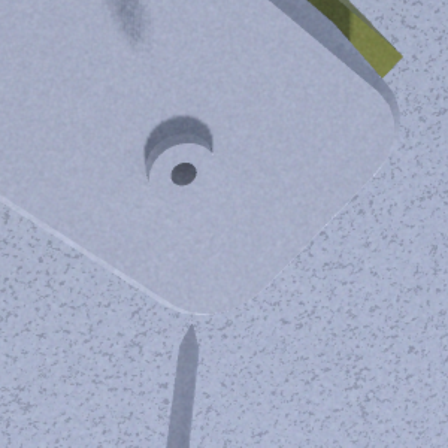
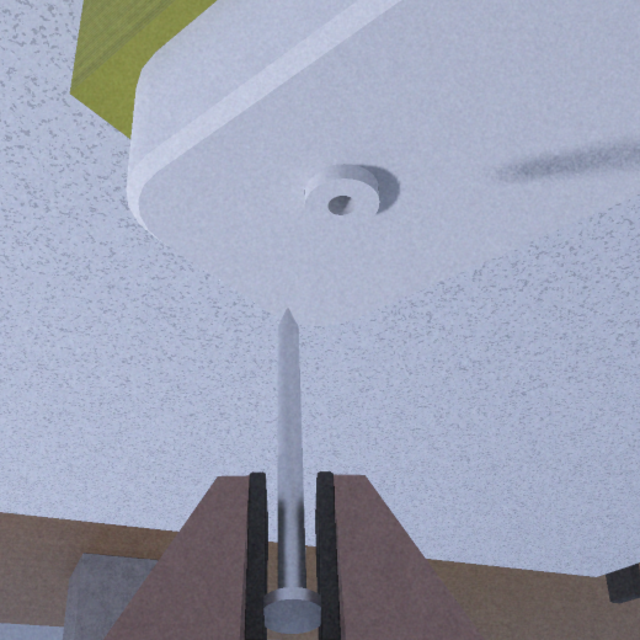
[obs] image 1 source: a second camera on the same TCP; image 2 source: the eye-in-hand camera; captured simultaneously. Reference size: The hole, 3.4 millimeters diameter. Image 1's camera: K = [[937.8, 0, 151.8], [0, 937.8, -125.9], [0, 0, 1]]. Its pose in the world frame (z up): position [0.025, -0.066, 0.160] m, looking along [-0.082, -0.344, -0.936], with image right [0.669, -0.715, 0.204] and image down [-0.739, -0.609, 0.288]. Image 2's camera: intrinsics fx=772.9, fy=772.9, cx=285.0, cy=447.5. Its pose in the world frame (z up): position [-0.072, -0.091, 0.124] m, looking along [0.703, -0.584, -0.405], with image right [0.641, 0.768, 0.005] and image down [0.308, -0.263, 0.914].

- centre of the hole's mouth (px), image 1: [183, 174]
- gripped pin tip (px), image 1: [191, 325]
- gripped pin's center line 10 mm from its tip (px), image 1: [183, 401]
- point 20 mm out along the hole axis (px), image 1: [227, 282]
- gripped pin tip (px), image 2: [287, 309]
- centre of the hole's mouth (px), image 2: [341, 205]
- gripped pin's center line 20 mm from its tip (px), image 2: [289, 444]
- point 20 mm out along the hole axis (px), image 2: [348, 347]
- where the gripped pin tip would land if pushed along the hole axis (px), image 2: [286, 181]
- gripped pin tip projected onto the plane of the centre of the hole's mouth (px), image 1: [158, 224]
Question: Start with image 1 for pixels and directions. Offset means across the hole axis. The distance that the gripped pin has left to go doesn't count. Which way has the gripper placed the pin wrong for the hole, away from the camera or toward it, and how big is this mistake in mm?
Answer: Away from the camera, 5.9 mm.
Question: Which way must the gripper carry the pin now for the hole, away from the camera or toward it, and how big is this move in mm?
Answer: Toward the camera, 5.9 mm.
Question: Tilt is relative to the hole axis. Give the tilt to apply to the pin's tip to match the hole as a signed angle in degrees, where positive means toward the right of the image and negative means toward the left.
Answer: -19°
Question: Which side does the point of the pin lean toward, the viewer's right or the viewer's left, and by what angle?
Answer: The viewer's right, 19°
